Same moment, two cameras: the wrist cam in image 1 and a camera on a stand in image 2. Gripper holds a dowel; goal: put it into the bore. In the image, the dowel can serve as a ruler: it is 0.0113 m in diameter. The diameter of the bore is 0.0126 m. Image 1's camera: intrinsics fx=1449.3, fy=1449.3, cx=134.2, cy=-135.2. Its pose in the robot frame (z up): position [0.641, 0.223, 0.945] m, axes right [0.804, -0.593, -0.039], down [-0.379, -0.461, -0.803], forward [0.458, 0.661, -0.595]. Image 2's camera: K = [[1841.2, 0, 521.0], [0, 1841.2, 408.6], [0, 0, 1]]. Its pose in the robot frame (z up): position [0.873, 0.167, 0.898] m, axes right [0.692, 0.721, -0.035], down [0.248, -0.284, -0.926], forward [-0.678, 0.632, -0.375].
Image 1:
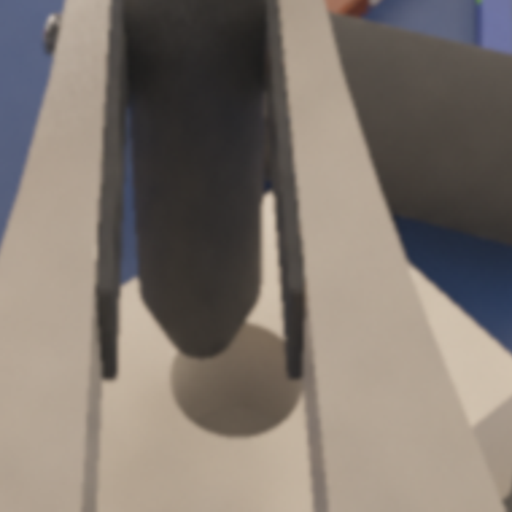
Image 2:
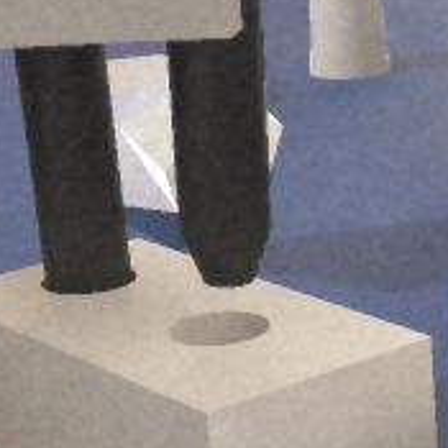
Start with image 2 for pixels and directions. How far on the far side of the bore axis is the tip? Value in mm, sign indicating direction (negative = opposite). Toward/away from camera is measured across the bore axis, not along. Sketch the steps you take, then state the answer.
Image 2: tip at (228, 280), bore at (218, 328)
Image 1: tip at (201, 331), bore at (236, 377)
Let g be the gap along the axis, d the offset away from image 2's camera, and s the offset to the right in image 2
s ≈ 1.8 mm
In image 2 it looks 5.8 mm out along the axis: 0.95 g + 0.32 d = 5.8
In image 1 it looks -3.3 mm across the axis (right is positive): -0.99 d - 0.11 s = -3.3
Solving: g = 5.0 mm, d = 3.1 mm
Final answer: 3.1
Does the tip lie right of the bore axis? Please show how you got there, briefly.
Tip at (228, 280), bore at (218, 328)
Gap along the axis ≈ 5.0 mm
Pushed straight in, it lands at (232, 318)
Its miss has a component of 14.8 px right
Scale that way ≈ 8.23 px/mm
Offset = 14.8 / 8.23 = 1.8 mm
Final answer: Yes
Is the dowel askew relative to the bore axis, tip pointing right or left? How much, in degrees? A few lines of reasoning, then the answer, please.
Tip at (228, 280)
20 mm back along its center line: (219, 119)
If it were straight, that would be at (212, 119)
The difference has a component of 6.7 px right
At about 8.52 px/mm, that's 6.7 / 8.52 = 0.8 mm
Its top leans asin(0.8 / 20) = 2° that way, so its tip points left
Final answer: Left, 2 degrees
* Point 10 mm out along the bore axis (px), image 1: (236, 312)
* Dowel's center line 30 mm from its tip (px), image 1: (196, 95)
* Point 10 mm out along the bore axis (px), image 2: (210, 249)
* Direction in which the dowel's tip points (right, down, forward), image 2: [0.00, 0.93, 0.37]
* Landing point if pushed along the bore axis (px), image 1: (201, 363)
